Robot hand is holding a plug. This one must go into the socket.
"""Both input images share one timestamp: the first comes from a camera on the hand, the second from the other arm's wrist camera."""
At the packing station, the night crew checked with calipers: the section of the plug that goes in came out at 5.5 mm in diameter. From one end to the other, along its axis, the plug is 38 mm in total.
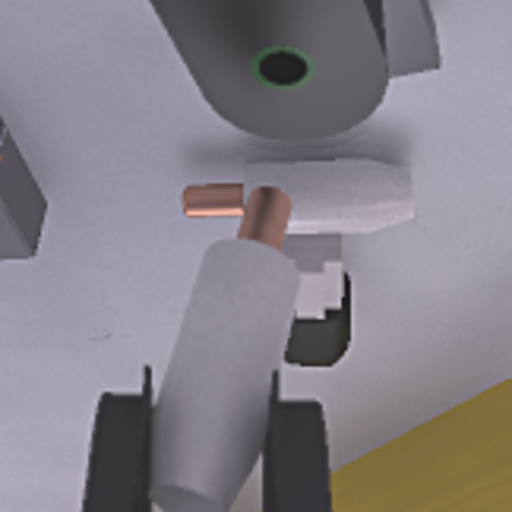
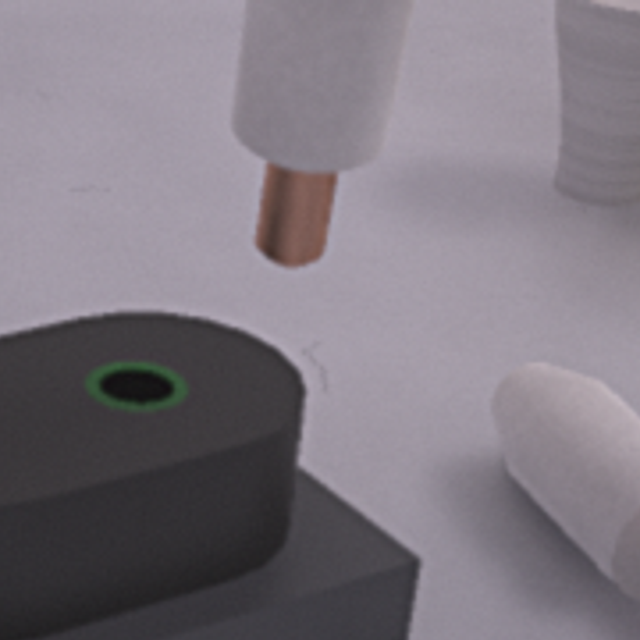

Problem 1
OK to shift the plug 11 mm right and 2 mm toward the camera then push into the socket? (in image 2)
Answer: No. That move goes the wrong way. Tilt the plug's rear end 2.2° left and 10.8° away from the camera, pivoting on its leading end. Move the plug 11 mm left and 2 mm toward the camera. Then guide it straight in.
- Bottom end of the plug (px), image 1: [272, 196]
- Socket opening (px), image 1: [283, 68]
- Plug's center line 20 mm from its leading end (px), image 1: [232, 339]
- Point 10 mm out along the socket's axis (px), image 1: [281, 129]
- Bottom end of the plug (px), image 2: [288, 253]
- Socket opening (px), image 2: [136, 386]
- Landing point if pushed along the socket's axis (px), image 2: [273, 385]
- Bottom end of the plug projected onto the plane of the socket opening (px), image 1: [274, 126]
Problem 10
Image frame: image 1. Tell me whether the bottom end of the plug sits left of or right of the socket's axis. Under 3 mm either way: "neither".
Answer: neither
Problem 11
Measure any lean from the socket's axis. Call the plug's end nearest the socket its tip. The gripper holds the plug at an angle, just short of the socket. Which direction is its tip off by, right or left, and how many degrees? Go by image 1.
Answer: Right, 11.0 degrees
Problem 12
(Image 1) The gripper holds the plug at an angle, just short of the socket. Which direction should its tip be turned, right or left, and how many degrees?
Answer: Left, 11.0 degrees
